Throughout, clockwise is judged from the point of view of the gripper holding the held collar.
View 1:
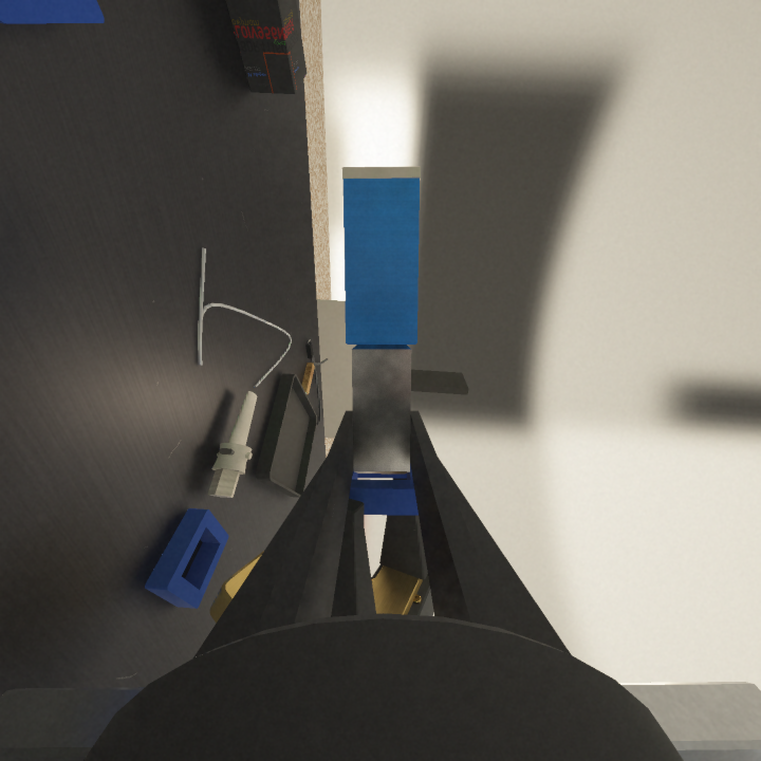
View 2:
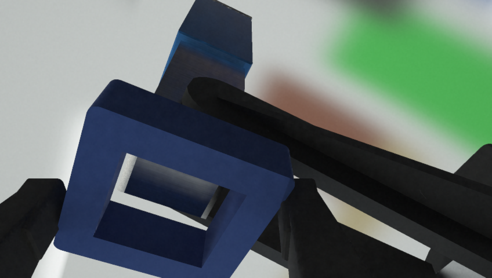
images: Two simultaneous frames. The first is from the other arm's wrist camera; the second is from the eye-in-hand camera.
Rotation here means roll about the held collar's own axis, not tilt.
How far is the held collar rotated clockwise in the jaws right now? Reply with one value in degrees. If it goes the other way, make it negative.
25
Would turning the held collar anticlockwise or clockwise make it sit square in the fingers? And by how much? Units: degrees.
anticlockwise, 25 deg
